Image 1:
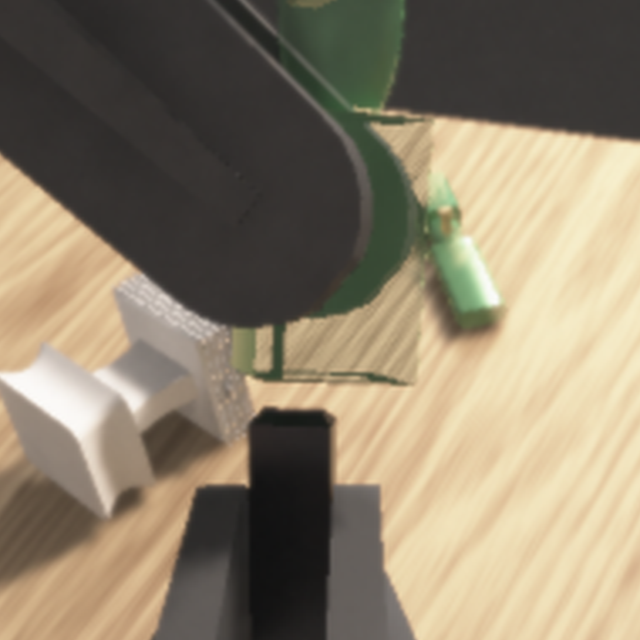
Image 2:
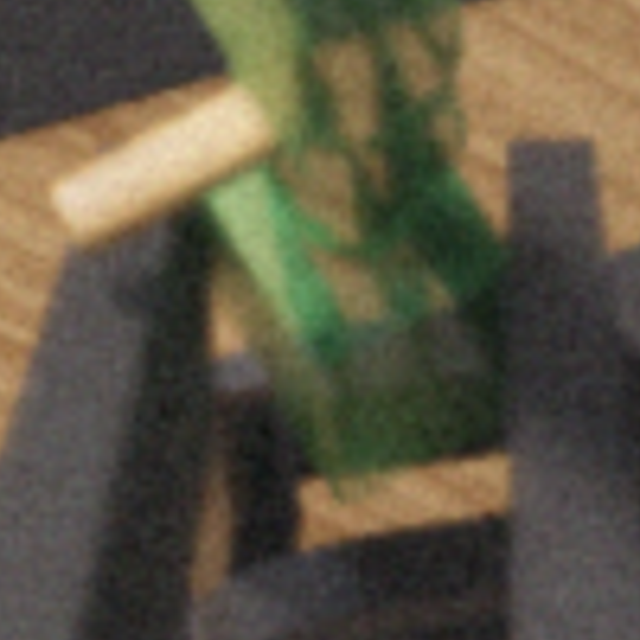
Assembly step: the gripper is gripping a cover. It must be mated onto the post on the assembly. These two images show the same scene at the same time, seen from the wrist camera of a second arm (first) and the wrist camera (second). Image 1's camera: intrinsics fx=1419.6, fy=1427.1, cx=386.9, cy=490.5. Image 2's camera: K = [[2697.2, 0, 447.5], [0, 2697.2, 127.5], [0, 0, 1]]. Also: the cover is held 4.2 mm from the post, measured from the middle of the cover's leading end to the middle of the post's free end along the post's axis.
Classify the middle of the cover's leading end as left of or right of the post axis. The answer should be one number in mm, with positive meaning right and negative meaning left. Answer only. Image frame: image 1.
3
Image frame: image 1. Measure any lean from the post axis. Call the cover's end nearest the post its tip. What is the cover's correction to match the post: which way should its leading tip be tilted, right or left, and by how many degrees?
Right, 3 degrees
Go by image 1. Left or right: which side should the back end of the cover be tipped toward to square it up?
Left
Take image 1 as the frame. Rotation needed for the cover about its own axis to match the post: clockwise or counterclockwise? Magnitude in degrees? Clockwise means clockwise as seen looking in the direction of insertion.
Clockwise, 22°
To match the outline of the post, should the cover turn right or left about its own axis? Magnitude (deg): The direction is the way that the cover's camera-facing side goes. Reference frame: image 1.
Left, 22°
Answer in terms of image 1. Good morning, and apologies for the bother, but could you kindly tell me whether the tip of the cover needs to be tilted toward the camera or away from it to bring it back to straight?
Away
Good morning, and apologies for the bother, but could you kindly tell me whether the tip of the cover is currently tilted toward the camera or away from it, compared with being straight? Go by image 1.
Toward
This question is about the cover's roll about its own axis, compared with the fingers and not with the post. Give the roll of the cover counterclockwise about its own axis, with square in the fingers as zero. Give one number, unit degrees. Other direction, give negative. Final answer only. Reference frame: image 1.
30
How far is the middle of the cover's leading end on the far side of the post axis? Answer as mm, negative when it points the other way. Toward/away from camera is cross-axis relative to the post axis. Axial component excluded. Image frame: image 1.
-6
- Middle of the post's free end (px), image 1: [292, 410]
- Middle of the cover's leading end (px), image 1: [322, 377]
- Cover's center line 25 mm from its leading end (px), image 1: [338, 59]
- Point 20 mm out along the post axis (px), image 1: [292, 172]
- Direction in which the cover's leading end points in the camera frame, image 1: [-0.06, 0.98, 0.17]
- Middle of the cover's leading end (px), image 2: [363, 353]
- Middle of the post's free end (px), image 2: [259, 449]
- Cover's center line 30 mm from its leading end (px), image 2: [326, 102]
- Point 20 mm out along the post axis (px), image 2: [278, 319]
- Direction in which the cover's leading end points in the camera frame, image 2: [0.02, 0.41, 0.91]
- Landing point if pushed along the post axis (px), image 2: [357, 378]
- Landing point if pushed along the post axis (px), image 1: [322, 427]
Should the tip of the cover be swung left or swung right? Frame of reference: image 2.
It should be swung left.
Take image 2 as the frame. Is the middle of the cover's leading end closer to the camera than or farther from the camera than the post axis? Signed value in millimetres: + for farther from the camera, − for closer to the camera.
5
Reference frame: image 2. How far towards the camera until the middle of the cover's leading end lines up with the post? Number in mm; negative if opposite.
5
